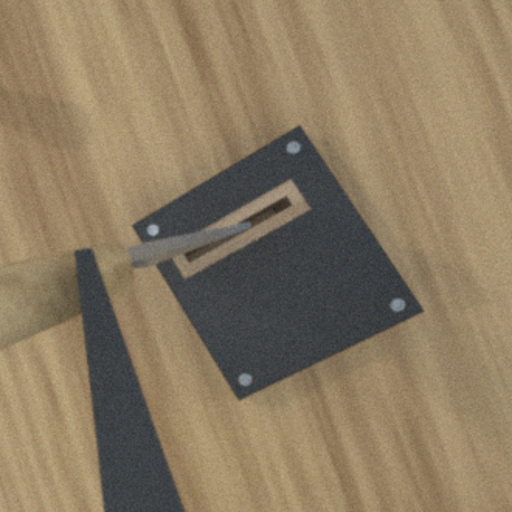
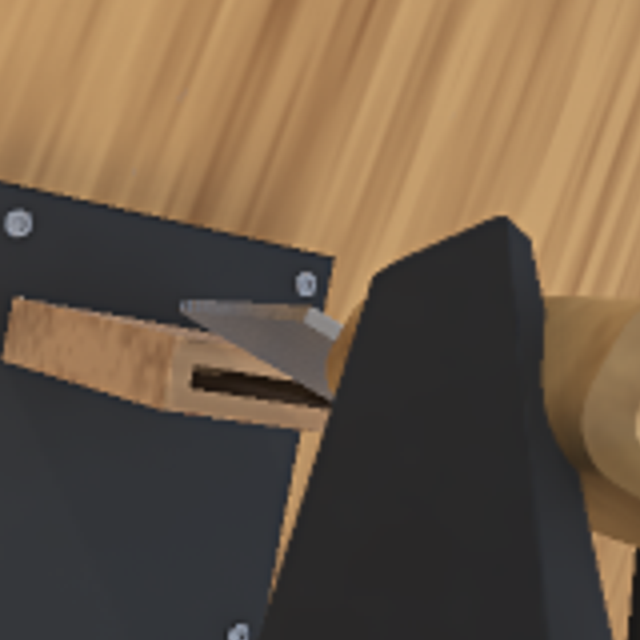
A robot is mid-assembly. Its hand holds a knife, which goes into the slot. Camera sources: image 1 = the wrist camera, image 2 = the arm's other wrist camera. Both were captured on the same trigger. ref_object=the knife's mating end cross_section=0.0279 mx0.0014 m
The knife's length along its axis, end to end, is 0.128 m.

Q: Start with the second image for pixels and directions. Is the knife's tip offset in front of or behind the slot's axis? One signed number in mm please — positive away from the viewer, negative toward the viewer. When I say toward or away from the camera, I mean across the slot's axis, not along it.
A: -7.5
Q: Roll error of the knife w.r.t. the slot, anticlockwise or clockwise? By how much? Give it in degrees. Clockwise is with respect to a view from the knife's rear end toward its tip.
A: clockwise, 20°
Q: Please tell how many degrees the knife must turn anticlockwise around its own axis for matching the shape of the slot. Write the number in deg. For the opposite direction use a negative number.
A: 20
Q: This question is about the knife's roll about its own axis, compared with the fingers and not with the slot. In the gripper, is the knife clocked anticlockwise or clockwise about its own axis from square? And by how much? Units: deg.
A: anticlockwise, 3°
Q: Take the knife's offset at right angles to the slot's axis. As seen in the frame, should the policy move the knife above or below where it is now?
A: Below
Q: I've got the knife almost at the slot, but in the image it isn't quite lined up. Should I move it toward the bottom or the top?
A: bottom
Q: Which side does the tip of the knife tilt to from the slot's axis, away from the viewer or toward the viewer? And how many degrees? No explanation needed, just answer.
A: away, 20°
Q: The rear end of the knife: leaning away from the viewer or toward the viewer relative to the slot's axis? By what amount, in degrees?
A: toward, 20°
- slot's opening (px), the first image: (236, 230)
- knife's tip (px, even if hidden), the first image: (204, 232)
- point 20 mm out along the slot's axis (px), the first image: (240, 225)
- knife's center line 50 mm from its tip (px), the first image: (126, 258)
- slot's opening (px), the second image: (291, 392)
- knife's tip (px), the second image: (268, 361)
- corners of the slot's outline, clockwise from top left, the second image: (194, 364), (384, 396), (380, 418), (189, 388)
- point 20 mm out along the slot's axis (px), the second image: (381, 416)
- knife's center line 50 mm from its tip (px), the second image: (378, 384)
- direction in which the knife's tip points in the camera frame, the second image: [-0.33, -0.07, 0.94]
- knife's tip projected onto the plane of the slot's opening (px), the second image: (248, 356)
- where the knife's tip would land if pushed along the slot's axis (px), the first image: (204, 232)
